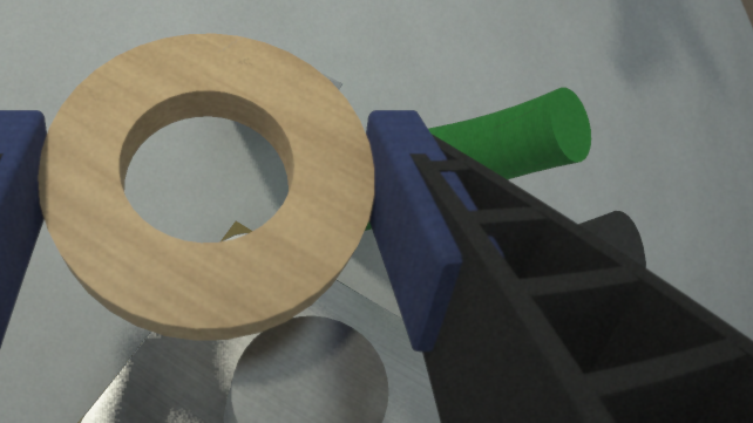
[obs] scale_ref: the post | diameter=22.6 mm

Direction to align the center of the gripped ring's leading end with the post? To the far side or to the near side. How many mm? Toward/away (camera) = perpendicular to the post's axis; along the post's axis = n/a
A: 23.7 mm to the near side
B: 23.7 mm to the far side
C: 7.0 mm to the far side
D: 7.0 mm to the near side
A
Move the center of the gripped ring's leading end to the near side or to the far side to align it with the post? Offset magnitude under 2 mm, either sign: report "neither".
Near side
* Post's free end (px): (311, 390)
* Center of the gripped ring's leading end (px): (206, 184)
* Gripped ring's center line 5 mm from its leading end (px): (206, 167)
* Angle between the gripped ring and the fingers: 62°
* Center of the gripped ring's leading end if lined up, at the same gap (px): (322, 379)
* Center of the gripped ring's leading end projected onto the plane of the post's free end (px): (206, 211)
